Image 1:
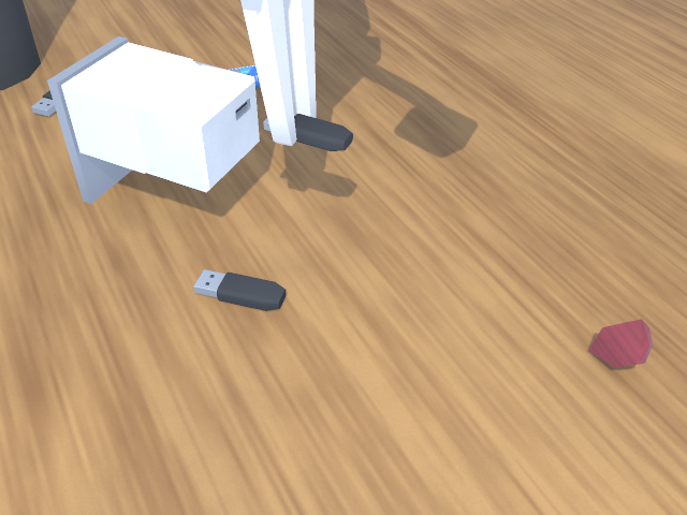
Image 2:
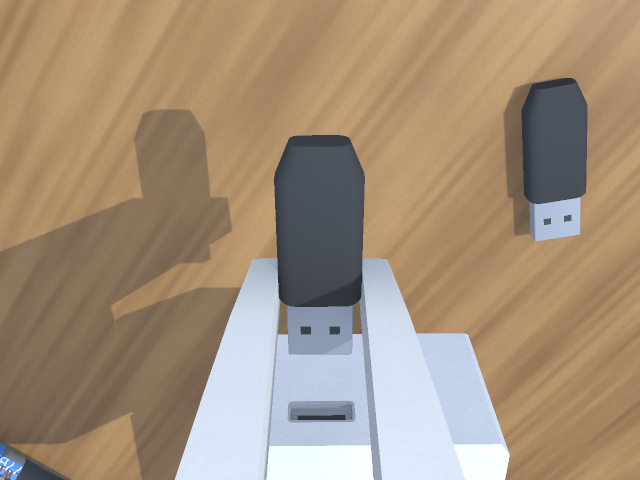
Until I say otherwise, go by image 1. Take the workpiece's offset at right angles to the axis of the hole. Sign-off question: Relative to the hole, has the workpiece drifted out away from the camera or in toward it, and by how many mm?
Out away from the camera, 1 mm

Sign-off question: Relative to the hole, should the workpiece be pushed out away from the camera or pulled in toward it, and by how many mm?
In toward the camera, 1 mm

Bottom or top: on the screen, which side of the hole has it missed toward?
bottom

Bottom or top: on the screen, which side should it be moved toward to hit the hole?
top
